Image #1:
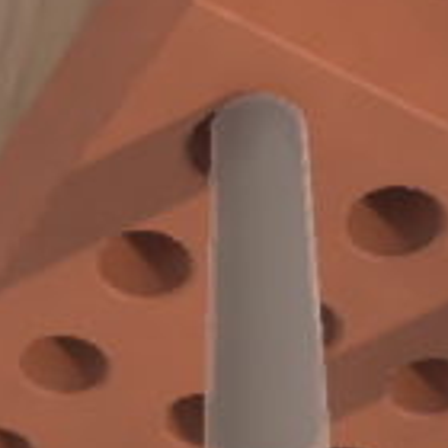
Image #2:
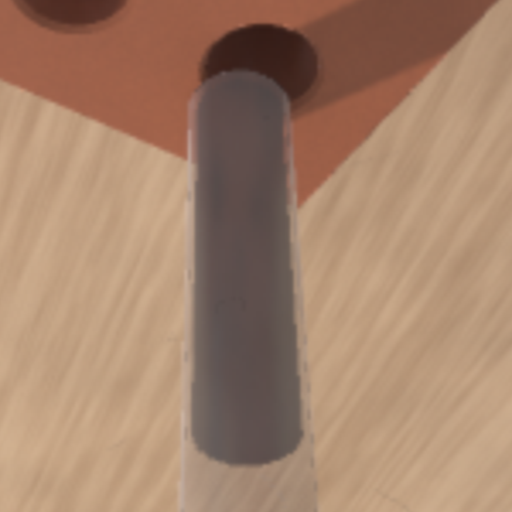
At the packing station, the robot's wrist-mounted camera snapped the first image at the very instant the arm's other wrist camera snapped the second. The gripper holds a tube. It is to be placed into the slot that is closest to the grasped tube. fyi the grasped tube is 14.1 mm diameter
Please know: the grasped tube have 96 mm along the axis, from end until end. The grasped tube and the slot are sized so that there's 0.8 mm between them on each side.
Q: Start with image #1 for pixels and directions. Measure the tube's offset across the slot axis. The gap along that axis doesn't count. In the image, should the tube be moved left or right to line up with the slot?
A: Left
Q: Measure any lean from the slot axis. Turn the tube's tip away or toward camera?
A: away
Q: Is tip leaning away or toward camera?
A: toward
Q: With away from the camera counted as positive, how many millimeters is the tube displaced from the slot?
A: -6 mm
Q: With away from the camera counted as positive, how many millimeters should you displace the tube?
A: 6 mm
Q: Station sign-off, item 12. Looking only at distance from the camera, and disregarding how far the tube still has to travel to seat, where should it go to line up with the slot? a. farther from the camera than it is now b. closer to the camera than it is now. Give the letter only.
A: a
